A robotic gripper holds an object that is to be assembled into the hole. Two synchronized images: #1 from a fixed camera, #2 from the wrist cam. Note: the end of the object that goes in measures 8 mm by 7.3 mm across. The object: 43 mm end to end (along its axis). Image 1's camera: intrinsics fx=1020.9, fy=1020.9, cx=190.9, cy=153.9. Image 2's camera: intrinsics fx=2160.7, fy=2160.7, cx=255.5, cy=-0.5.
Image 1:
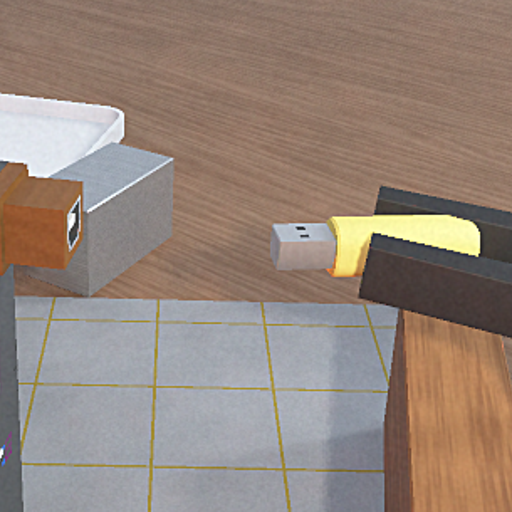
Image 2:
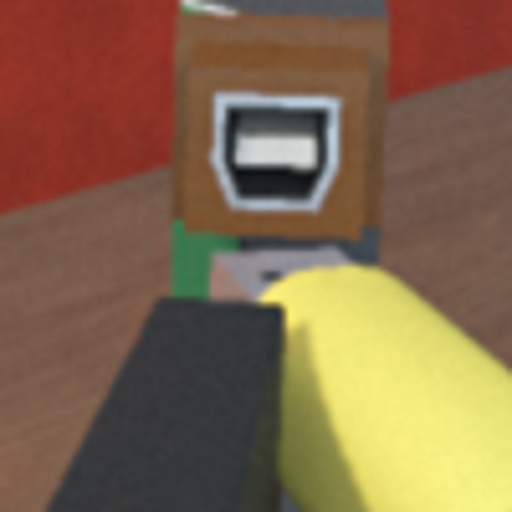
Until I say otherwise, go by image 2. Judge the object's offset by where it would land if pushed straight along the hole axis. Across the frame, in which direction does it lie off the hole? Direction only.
right

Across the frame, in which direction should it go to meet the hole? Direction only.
left

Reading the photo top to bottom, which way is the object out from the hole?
Toward the bottom

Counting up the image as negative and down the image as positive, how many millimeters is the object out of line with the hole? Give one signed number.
+1 mm

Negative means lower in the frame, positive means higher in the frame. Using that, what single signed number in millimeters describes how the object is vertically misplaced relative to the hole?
-1 mm

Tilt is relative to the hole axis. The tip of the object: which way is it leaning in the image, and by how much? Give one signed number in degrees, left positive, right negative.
18°

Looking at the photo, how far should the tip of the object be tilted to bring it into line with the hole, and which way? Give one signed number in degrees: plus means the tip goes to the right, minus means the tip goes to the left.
18°
